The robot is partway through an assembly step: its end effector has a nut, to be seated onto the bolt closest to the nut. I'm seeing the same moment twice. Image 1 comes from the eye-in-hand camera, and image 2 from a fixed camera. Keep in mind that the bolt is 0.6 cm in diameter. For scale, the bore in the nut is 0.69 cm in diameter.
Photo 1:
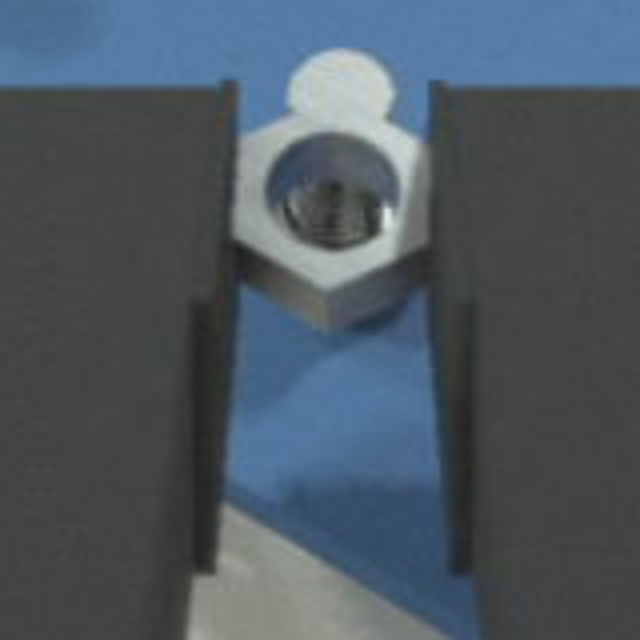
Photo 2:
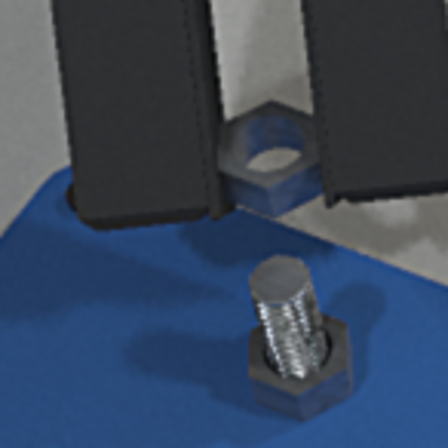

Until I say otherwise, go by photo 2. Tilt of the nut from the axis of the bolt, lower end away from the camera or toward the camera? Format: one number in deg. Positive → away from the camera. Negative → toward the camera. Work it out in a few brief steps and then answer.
If it were straight, the nut would be seen about 40° from end-on
It's seen about 40° from end-on
Its top leans 40 - 40 = 0°
=> 0
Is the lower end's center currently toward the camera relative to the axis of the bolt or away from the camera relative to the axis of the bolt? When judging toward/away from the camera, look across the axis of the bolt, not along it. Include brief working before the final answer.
Photo 2: lower end at [277, 176], bolt at [279, 279]
Photo 1: lower end at [332, 239], bolt at [341, 92]
Let g be the gap along the axis, d the offset away from photo 2's camera, and s the offset to the right in photo 2
s ≈ 2.3 mm
In photo 2 it looks 9.7 mm out along the axis: 0.61 g + 0.79 d - 0.01 s = 9.7
In photo 1 it looks -7.5 mm out along the axis: 0.52 g - 0.84 d - 0.15 s = -7.5
Solving: g = 2.7 mm, d = 10.2 mm
=> away
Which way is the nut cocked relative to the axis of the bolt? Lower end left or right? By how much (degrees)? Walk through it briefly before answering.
Lower end at [277, 176]
10 mm back along its center line: [260, 110]
If it were straight, that would be at [260, 110]
The difference has a component of 0.0 px right
At about 10.79 px/mm, that's 0.0 / 10.79 = 0.0 mm
Its top leans asin(0.0 / 10) = 0° that way
=> 0 degrees
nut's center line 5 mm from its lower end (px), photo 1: [332, 191]
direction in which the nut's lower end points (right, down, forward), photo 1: [0.02, 0.58, 0.81]
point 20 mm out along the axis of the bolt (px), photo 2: [244, 147]
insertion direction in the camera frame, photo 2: [-0.01, 0.61, 0.79]
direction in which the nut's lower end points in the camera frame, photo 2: [-0.01, 0.61, 0.79]
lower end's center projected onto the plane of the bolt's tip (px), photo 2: [281, 193]
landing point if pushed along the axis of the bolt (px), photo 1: [332, 264]
